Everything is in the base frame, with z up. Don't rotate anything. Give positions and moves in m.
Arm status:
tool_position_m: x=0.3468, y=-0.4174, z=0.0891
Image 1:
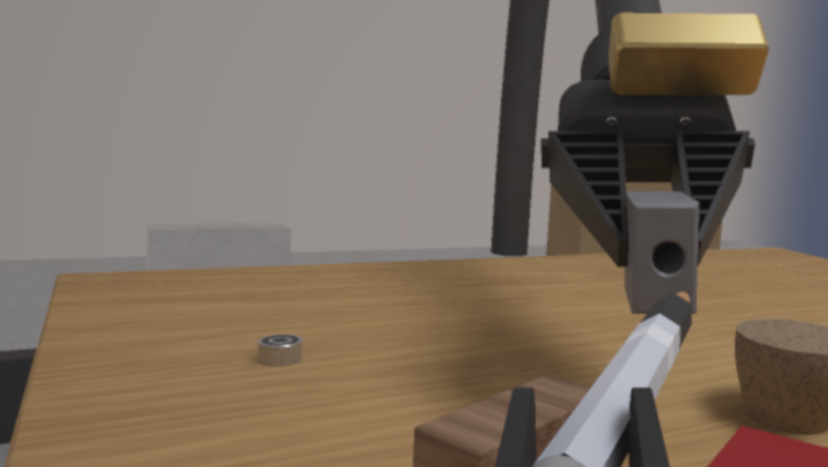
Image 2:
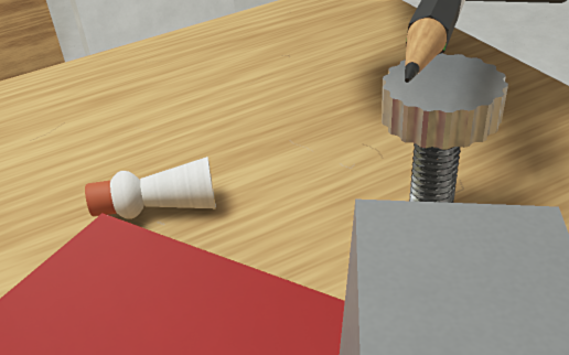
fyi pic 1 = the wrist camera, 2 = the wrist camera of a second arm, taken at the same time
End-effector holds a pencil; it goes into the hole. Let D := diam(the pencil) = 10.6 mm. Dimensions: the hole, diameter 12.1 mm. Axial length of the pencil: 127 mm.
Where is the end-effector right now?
x=0.3468, y=-0.4174, z=0.0891
